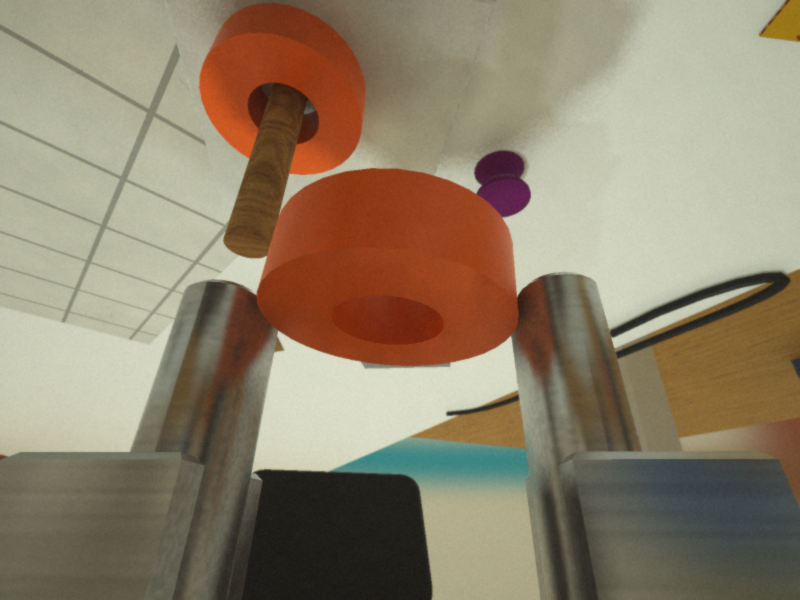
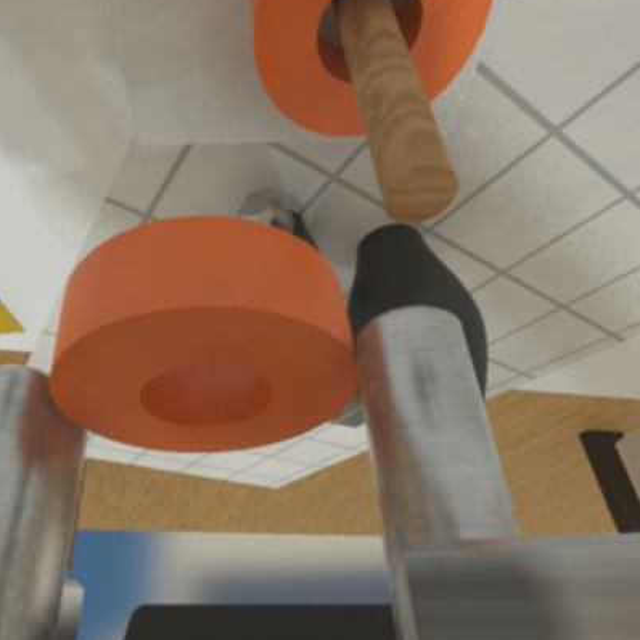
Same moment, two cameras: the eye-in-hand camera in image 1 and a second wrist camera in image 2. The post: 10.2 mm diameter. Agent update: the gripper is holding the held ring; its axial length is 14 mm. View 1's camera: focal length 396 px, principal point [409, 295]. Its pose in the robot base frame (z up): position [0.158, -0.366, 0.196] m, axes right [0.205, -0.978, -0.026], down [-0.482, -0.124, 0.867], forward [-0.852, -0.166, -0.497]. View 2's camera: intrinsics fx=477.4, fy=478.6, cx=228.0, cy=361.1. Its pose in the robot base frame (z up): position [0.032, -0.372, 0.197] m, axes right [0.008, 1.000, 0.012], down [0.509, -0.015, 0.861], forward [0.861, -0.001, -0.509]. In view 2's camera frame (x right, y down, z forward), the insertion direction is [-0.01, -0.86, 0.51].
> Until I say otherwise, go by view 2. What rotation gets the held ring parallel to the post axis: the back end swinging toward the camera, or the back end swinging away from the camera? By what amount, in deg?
Away, 0.5 degrees
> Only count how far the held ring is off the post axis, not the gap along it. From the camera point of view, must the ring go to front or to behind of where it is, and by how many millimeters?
To front, 9.8 mm
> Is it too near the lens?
No
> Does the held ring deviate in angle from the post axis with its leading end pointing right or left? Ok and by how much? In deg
Left, 2.1 degrees
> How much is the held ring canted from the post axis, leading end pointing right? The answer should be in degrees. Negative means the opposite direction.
-2.1
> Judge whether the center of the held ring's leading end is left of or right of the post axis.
Left
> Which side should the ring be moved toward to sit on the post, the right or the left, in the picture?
right
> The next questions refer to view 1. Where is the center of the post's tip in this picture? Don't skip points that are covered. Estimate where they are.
[247, 245]
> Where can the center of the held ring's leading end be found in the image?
[394, 255]
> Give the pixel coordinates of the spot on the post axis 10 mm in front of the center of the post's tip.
[236, 283]
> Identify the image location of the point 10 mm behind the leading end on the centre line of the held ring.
[390, 300]
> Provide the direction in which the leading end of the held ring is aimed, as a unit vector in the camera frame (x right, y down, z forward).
[0.06, -0.87, 0.49]
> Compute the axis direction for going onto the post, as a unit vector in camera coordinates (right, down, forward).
[0.03, -0.87, 0.50]
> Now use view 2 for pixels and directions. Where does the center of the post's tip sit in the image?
[420, 196]
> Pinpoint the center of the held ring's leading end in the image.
[205, 320]
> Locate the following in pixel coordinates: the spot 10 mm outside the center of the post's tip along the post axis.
[436, 248]
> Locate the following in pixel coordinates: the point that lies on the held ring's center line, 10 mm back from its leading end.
[206, 373]
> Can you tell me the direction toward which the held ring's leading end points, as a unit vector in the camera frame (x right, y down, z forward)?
[-0.05, -0.85, 0.52]
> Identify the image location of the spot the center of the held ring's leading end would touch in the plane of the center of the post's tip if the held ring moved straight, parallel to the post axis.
[205, 277]
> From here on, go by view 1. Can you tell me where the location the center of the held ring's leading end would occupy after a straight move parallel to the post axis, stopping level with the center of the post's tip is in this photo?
[396, 219]
